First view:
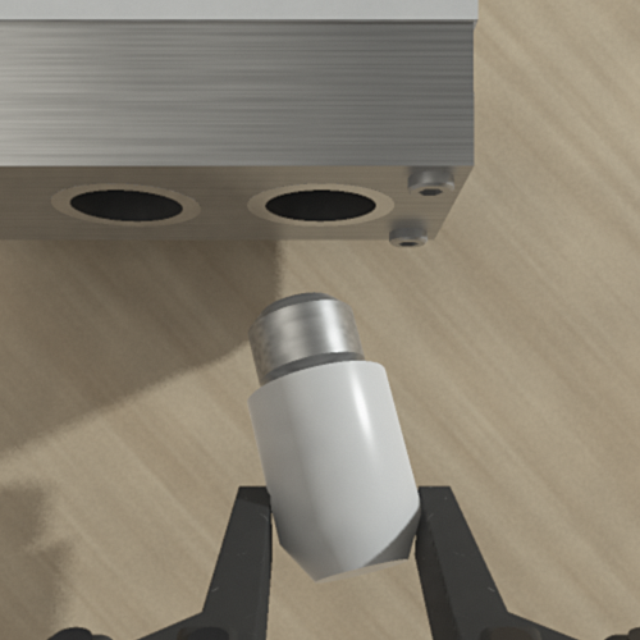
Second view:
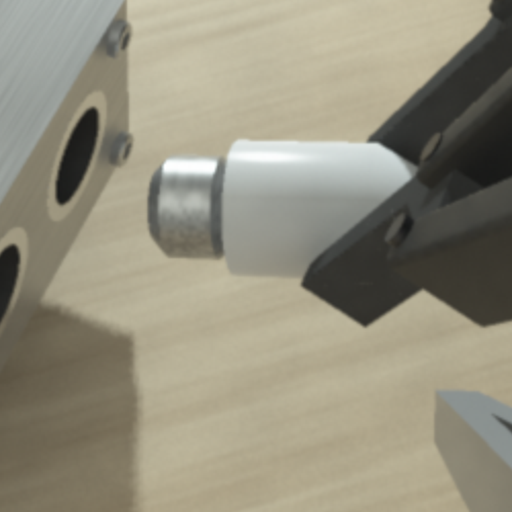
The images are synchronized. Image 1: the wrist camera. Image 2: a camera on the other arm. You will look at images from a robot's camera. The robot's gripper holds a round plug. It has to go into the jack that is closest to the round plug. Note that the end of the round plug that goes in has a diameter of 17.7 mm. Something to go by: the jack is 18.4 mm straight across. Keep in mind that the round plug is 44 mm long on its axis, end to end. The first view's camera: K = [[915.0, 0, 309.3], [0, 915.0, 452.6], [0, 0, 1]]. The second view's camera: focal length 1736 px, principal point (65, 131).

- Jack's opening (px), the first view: (320, 206)
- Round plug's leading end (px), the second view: (156, 205)
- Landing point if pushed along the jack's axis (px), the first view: (296, 207)
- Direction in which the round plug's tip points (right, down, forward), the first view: [-0.23, -0.95, 0.21]
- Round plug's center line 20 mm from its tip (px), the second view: (271, 209)
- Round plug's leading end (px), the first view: (296, 308)
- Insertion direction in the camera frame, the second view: [-0.90, -0.32, 0.29]
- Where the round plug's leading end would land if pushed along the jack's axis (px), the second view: (67, 173)

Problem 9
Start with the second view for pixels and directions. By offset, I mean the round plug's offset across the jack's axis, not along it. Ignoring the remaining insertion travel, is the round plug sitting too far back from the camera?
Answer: No.

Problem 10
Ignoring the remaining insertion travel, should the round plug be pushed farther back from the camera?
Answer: Yes.

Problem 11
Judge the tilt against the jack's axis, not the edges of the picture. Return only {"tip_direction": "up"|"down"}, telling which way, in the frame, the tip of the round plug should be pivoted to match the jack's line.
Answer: {"tip_direction": "up"}

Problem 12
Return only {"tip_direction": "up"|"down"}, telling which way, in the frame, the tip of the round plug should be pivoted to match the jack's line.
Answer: {"tip_direction": "up"}
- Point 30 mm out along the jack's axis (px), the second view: (236, 212)
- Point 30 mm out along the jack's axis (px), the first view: (320, 387)
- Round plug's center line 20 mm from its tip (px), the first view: (324, 422)
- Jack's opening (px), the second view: (77, 156)
